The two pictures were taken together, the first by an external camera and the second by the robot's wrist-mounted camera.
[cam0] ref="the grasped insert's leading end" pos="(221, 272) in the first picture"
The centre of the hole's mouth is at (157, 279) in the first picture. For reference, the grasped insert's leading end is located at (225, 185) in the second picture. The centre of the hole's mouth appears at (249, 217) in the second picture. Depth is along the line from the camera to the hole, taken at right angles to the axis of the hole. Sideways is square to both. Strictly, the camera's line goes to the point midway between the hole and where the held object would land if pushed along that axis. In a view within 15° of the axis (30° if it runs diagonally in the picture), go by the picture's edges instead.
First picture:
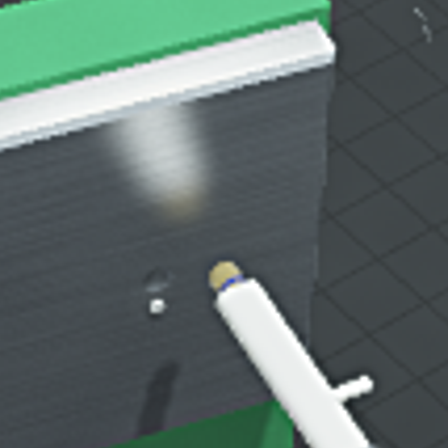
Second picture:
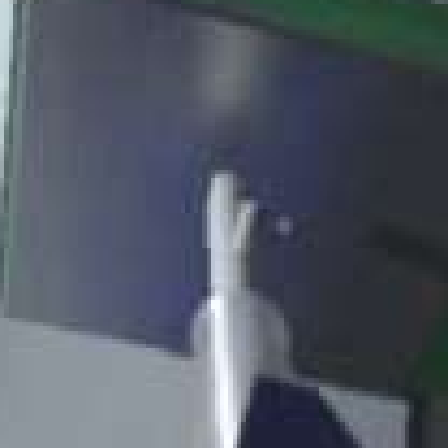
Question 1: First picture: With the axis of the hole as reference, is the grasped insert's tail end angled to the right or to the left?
right
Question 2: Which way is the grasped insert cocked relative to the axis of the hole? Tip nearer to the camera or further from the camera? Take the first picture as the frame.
nearer
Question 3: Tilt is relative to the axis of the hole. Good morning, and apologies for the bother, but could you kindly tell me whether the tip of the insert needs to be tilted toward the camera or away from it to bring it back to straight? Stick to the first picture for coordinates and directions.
Away
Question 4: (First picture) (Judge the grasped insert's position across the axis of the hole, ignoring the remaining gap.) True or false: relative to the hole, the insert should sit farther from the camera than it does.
True
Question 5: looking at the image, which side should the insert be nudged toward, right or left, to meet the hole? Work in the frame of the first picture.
left
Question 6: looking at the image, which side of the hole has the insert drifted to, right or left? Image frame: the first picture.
right
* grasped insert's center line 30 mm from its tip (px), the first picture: (328, 430)
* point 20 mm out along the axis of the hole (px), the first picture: (213, 382)
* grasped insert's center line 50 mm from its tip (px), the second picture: (244, 403)
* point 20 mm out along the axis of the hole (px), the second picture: (249, 296)
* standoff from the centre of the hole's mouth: 6.2 mm
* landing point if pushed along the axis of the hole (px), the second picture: (225, 163)
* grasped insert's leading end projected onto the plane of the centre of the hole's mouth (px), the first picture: (204, 241)
